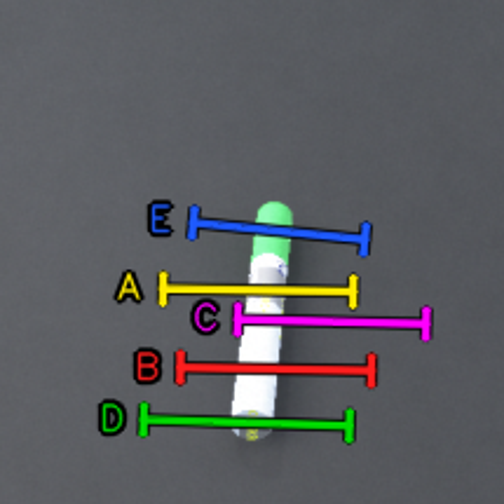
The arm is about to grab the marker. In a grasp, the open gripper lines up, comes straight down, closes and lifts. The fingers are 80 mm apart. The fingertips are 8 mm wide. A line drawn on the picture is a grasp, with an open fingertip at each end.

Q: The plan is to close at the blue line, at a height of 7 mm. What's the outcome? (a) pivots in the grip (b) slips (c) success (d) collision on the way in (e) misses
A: c
